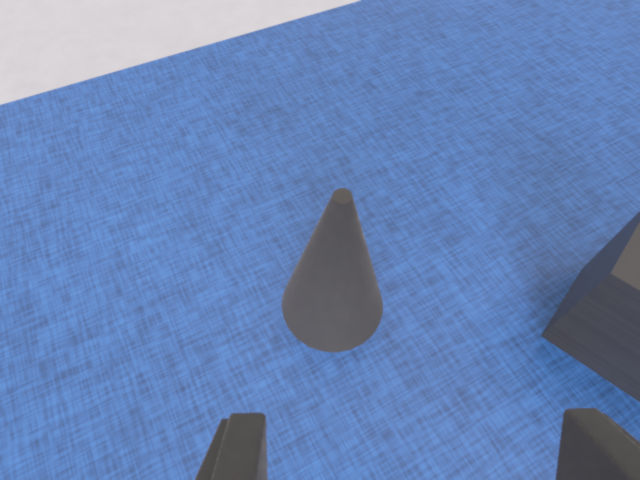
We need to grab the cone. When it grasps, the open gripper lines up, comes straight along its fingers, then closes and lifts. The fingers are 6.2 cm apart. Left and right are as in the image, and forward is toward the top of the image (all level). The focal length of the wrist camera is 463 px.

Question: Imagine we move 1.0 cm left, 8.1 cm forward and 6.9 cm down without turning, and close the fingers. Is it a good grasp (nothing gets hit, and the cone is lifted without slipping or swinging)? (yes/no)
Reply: yes
